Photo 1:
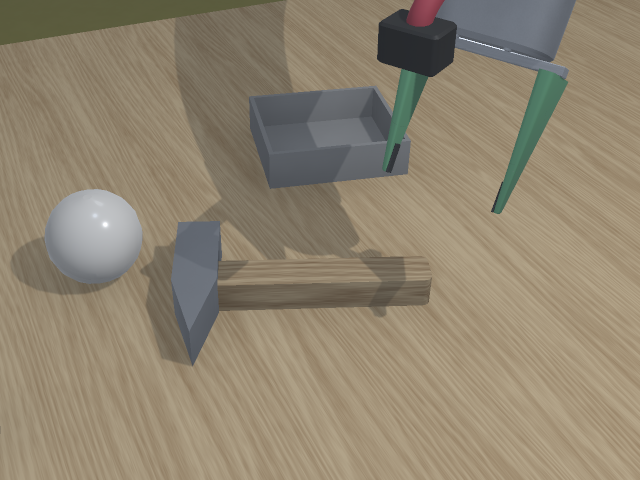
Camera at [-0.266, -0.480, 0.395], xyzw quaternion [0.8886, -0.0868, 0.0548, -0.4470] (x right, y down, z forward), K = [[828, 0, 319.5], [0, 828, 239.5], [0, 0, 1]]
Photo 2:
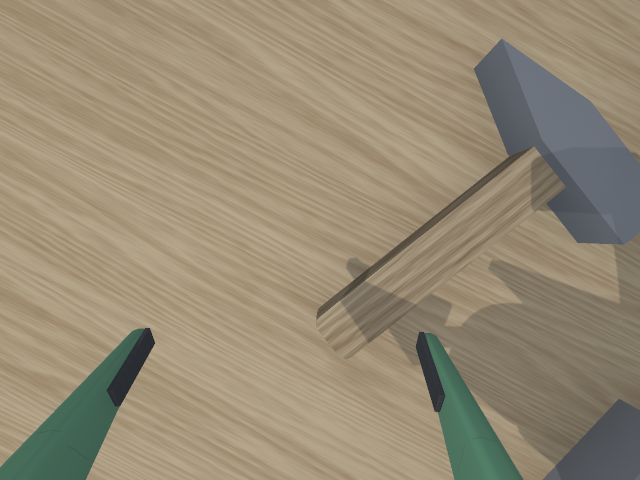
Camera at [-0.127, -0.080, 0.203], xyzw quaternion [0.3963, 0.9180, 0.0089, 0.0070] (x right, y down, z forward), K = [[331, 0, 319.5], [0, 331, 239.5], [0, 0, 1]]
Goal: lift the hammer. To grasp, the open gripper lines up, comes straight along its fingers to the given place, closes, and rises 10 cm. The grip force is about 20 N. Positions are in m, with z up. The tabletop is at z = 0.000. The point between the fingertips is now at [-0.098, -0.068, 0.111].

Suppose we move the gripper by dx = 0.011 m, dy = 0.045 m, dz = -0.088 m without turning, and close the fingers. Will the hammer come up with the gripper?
No.

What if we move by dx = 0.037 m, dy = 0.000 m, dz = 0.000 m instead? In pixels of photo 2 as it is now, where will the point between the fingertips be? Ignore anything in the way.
[195, 431]

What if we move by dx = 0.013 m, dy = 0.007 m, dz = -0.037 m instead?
[286, 343]
